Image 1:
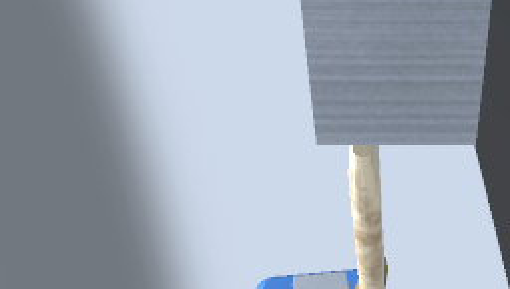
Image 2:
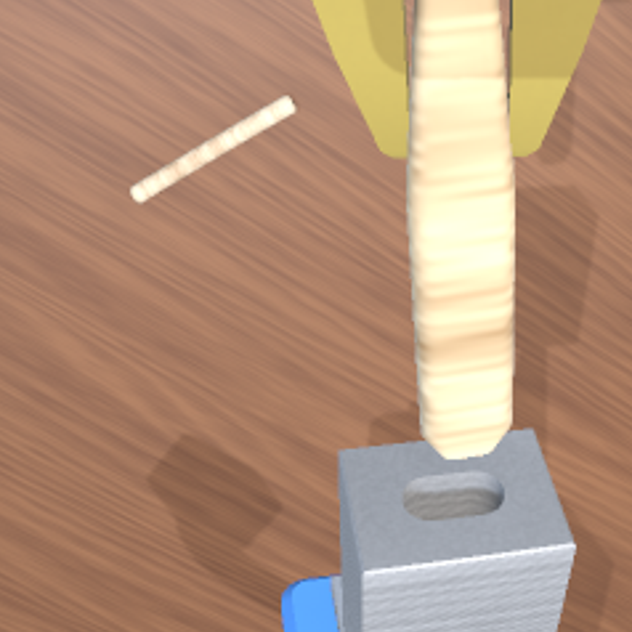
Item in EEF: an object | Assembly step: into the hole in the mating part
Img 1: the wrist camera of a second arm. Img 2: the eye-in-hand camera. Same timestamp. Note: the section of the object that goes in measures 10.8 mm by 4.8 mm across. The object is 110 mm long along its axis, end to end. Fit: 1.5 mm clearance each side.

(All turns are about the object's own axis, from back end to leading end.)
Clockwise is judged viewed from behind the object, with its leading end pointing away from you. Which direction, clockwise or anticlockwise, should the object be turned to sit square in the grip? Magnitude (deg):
clockwise, 12°

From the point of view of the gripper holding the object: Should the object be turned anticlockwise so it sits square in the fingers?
no

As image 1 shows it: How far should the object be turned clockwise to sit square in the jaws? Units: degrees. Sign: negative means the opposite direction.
-12

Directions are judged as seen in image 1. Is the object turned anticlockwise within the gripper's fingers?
no

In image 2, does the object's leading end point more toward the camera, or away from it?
away
